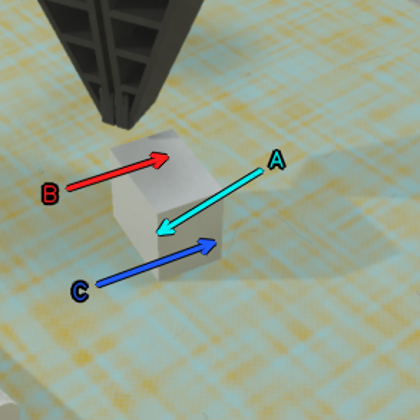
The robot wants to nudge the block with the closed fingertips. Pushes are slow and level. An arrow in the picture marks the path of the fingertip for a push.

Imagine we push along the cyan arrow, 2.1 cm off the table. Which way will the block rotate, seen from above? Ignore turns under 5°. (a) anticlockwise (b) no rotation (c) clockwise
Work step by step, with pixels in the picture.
The push goes from [260, 170] to [159, 232].
In the picture, it goes mostly left.
The center of mass is at [165, 204]. Projected to the push's height, it's at [165, 192].
The push's line passes below the center of mass.
Pushing left, below the center of mass, turns it clockwise.
Answer: c
